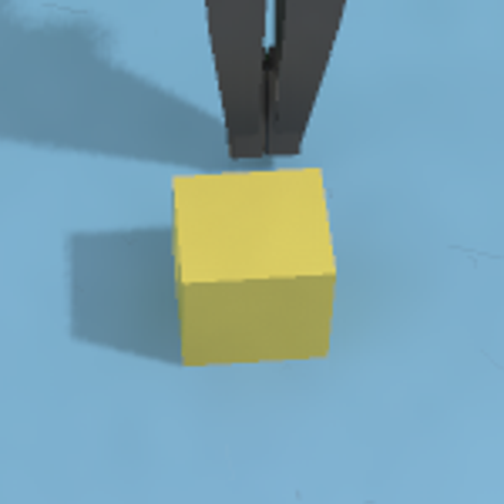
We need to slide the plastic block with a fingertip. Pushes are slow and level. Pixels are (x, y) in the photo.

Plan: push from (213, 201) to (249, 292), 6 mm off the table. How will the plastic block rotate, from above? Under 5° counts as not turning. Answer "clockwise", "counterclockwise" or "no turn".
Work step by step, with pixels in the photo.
In the photo, it goes mostly down.
The center of mass is at (251, 268). Projected to the push's height, it's at (250, 297).
The push's line passes through the center of mass.
Pushing down, through the center of mass, slides it with almost no turn.
Answer: no turn
